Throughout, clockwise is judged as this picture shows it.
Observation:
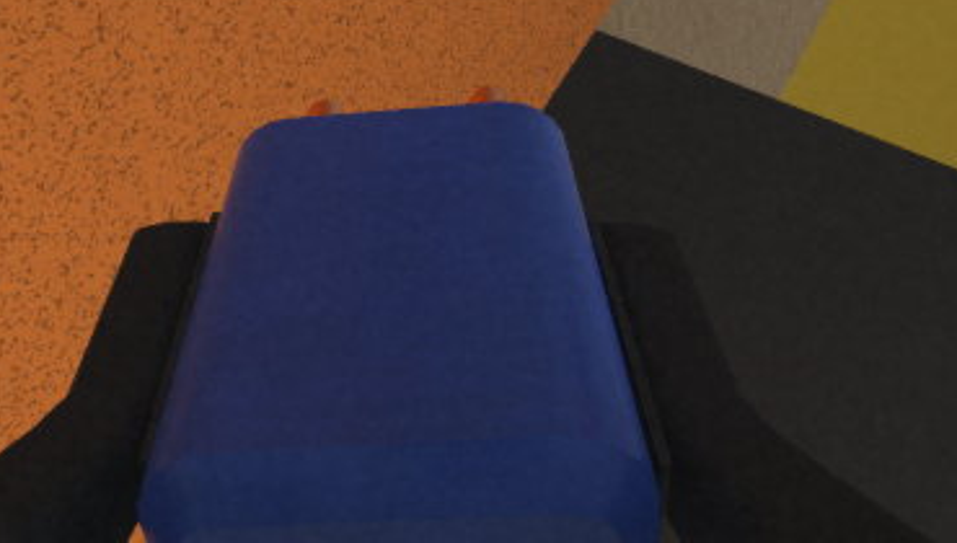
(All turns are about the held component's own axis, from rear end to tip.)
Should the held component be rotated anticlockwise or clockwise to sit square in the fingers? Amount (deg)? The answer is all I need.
6° clockwise

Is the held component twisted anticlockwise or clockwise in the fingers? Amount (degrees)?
6° anticlockwise
